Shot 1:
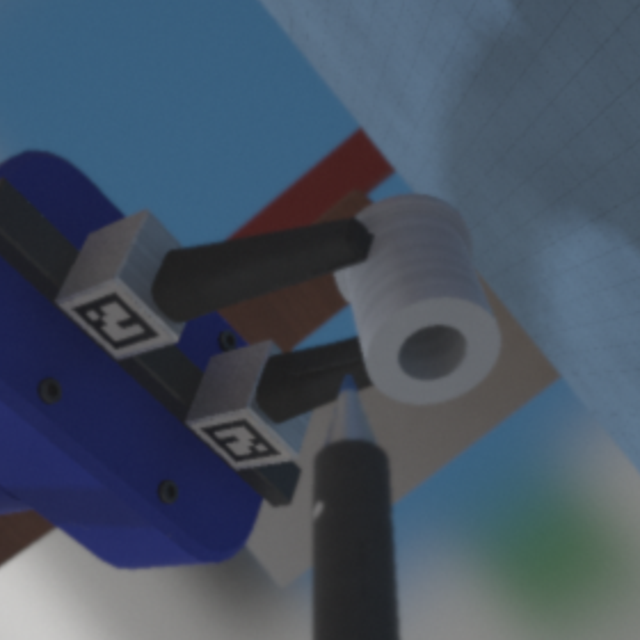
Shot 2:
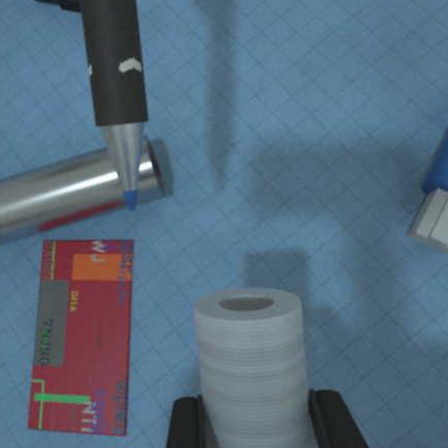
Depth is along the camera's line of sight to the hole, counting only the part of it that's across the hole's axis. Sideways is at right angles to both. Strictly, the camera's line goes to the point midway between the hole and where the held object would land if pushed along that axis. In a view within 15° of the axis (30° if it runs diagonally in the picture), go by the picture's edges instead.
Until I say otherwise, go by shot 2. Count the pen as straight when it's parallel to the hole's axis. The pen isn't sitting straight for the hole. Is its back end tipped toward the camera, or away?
Toward
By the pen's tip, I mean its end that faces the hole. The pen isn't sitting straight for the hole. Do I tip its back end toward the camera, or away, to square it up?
Away
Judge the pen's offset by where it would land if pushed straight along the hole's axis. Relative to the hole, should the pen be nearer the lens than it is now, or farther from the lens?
Farther
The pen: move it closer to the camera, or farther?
Farther
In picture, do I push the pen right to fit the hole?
Yes
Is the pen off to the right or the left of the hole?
It's off to the left.
